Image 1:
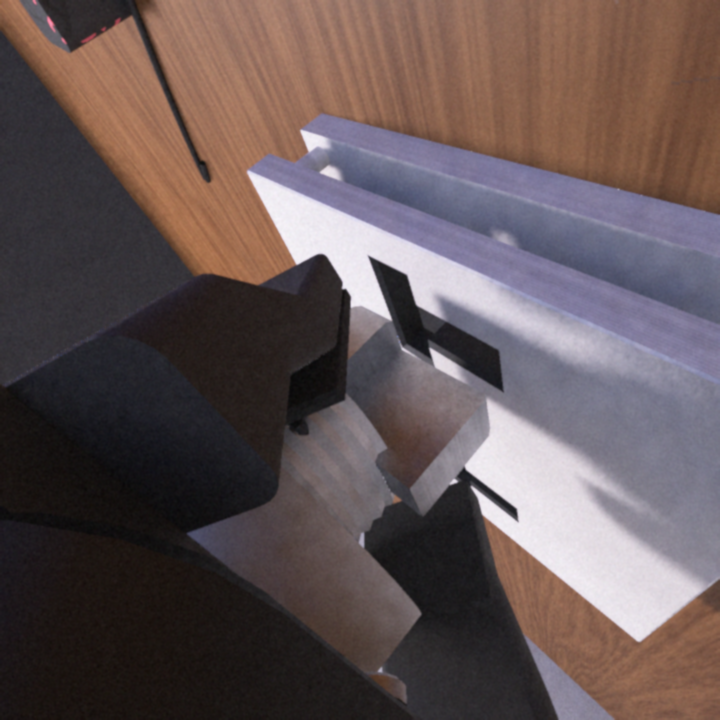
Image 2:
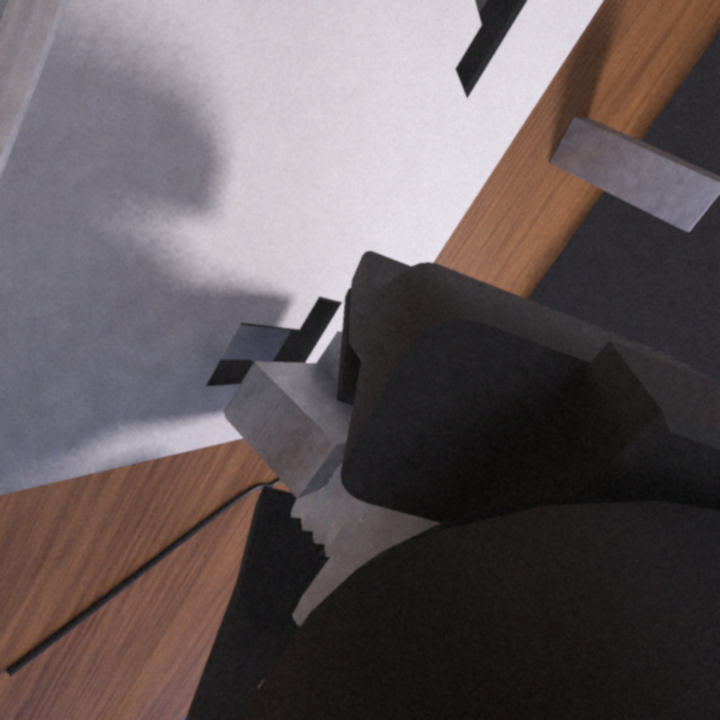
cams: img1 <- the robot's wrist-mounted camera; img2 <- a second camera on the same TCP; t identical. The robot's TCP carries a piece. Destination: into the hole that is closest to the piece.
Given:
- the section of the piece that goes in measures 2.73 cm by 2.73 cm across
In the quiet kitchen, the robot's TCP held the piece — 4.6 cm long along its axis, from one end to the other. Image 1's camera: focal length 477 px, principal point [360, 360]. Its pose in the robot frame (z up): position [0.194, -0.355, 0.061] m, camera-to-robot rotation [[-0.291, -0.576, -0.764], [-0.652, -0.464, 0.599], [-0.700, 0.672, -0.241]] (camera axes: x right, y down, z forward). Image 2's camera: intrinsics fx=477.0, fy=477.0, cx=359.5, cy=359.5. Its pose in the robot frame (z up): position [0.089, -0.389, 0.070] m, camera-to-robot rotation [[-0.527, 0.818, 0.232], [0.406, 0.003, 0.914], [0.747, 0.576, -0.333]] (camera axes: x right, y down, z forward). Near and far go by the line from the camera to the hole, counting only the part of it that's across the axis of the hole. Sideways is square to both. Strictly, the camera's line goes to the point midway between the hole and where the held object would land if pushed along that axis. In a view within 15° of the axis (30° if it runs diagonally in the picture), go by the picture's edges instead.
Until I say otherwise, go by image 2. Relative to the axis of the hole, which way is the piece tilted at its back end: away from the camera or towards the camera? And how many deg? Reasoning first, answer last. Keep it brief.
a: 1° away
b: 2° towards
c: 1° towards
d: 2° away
Tip at [286, 384]
30 mm back along its center line: [402, 500]
If it were straight, that would be at [411, 491]
The difference has a component of 0.7 px towards the camera
At about 0.59 px/mm, that's 0.7 / 0.59 = 1.2 mm
Its back end leans asin(1.2 / 30) = 2° that way, so its tip points away from the camera
Answer: b

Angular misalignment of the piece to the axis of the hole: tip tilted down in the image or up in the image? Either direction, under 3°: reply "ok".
up

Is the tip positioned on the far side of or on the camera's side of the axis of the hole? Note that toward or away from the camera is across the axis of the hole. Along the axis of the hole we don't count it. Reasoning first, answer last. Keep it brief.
Image 2: tip at [286, 384], hole at [272, 355]
Image 1: tip at [428, 378], hole at [438, 336]
Let g be the gap along the axis, d the offset away from image 2's camera, and s the offset downward in image 2
s ≈ 2.5 mm
In image 2 it looks 5.5 mm out along the axis: 0.88 g + 0.47 d - 0.01 s = 5.5
In image 1 it looks 4.2 mm across the axis (right is positive): -0.98 d - 0.2 s = 4.2
Solving: g = 8.8 mm, d = -4.8 mm
Answer: camera's side

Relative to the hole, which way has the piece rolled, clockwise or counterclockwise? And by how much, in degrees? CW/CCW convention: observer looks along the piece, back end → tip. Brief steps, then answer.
Across its tip, its midline runs from [252, 436] to [323, 328]
Matched to the hole, that would run from [251, 436] to [323, 328]
So it's rolled about 1° counterclockwise
Answer: counterclockwise, 1°
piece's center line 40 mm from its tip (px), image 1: [270, 550]
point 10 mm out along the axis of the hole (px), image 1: [404, 370]
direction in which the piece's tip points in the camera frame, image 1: [0.67, -0.67, 0.31]
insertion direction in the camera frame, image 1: [0.70, -0.67, 0.24]
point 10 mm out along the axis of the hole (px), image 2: [306, 385]
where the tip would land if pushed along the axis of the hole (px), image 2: [255, 357]
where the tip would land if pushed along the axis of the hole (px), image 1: [459, 347]
